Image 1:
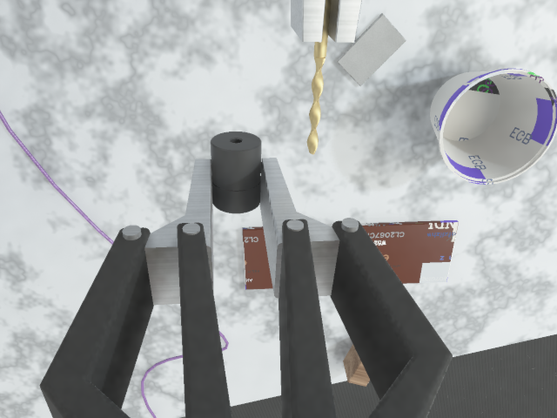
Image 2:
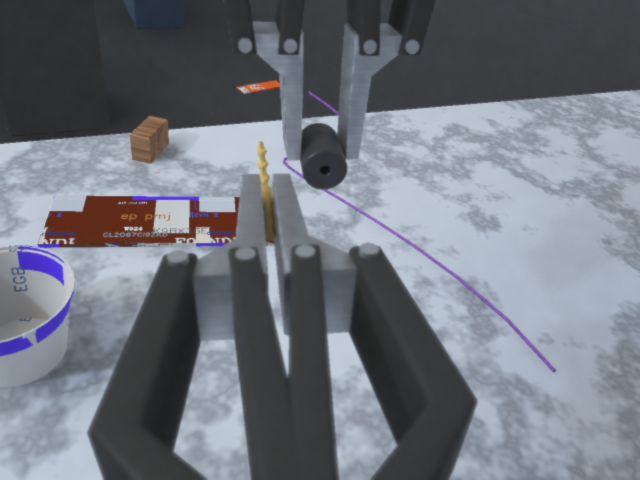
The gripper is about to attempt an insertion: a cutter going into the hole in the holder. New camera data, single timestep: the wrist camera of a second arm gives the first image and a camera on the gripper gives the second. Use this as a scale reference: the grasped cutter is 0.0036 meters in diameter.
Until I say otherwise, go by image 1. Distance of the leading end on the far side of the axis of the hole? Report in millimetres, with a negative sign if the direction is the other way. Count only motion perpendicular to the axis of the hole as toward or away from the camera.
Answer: -8.0
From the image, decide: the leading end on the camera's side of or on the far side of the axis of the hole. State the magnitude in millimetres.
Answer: 8.0 mm to the camera's side
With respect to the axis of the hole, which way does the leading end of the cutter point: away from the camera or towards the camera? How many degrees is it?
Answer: 0.2 deg towards
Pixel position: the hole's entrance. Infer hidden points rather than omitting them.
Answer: (236,140)
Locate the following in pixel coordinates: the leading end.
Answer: (311,152)
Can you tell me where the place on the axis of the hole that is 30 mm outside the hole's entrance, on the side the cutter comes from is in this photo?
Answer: (235,48)
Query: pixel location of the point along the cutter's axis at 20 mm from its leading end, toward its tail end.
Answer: (316,91)
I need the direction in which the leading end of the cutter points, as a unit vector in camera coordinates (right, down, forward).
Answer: [-0.04, 0.86, 0.51]
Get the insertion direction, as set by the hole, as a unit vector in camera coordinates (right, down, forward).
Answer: [-0.04, 0.86, 0.51]
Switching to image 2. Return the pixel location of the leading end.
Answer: (261,145)
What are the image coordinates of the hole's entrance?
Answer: (325,170)
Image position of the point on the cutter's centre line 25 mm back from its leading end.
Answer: (264,181)
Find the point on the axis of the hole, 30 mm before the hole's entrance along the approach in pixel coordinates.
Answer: (337,215)
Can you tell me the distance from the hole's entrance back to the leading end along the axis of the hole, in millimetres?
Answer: 0.2
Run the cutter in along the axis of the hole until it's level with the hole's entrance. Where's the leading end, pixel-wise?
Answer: (261,145)
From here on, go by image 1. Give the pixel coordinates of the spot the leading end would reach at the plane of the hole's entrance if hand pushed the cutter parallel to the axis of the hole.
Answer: (311,152)
